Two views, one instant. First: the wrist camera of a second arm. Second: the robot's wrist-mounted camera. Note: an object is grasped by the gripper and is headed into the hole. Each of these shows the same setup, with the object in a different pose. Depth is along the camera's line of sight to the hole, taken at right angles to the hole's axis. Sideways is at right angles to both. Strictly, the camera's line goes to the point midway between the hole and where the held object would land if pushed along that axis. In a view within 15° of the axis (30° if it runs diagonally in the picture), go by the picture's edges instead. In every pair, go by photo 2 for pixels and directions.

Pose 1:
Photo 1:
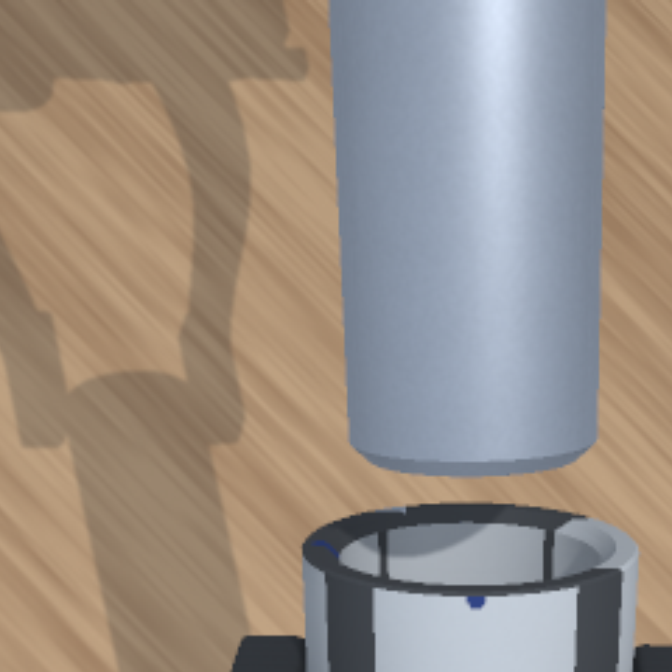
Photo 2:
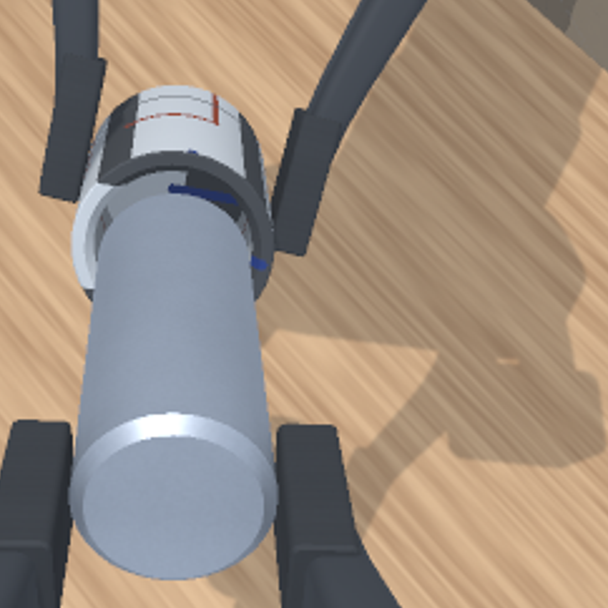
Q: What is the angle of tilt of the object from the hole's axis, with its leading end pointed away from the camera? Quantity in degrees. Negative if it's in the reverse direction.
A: -1
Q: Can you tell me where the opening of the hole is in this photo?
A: x=172, y=251

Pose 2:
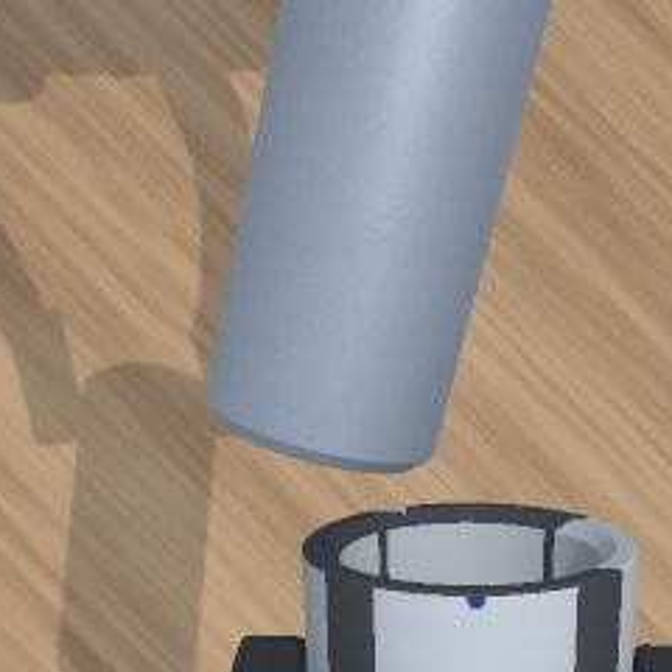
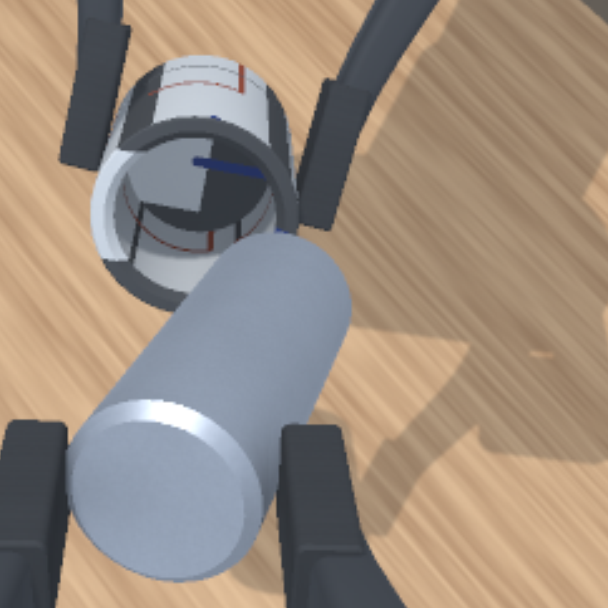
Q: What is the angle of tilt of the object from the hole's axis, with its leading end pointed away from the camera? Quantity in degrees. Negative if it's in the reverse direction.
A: 5
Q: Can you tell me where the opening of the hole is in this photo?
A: x=194, y=221

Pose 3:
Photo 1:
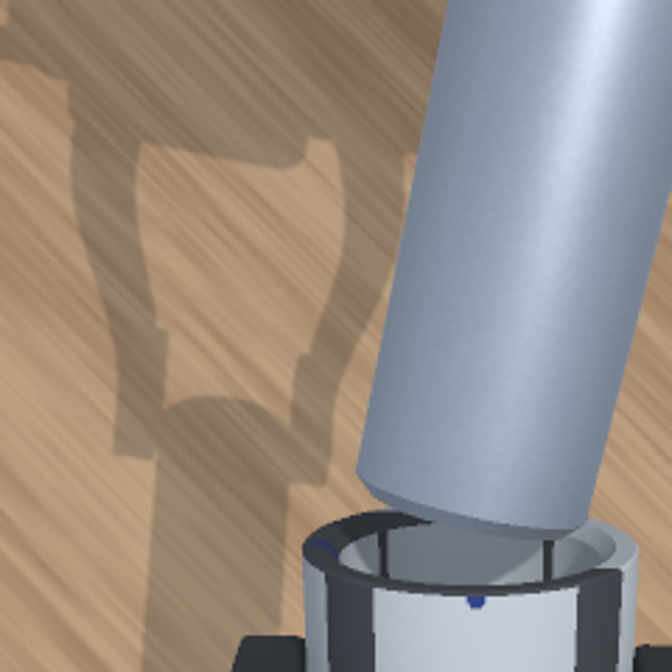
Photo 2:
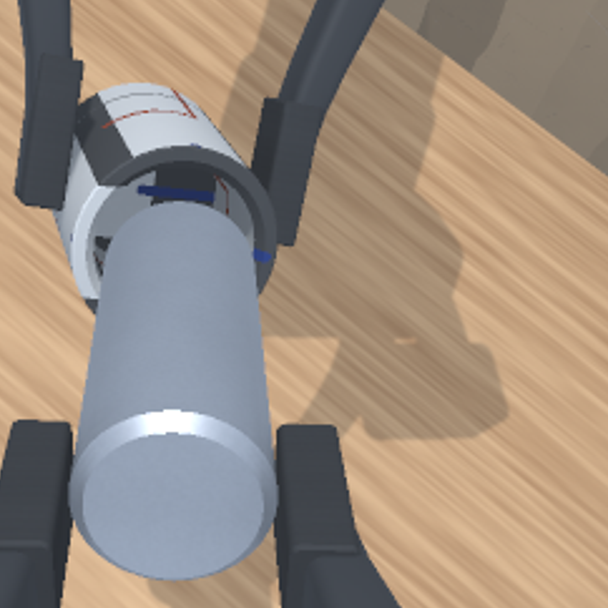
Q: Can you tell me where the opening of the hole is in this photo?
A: x=176, y=251

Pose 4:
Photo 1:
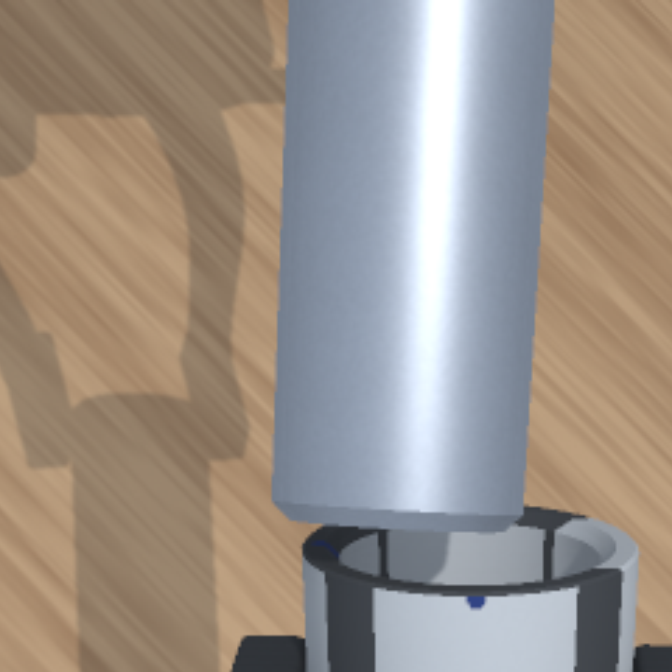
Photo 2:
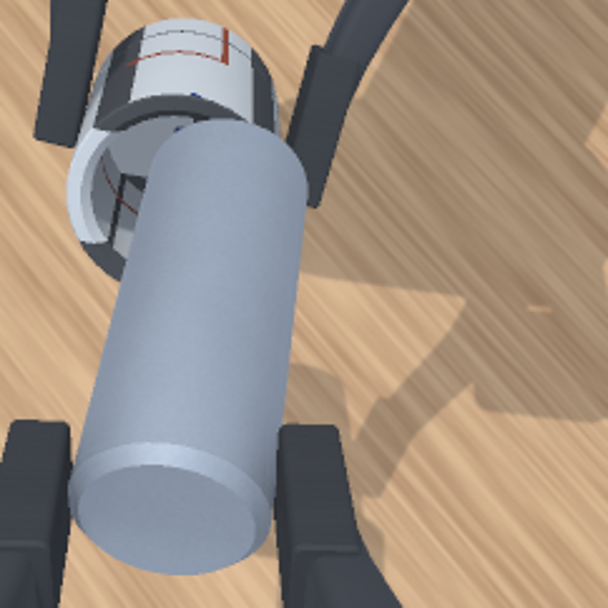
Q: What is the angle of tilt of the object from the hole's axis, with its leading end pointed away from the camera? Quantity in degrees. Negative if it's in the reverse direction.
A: -12
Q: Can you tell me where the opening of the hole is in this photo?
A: x=175, y=203
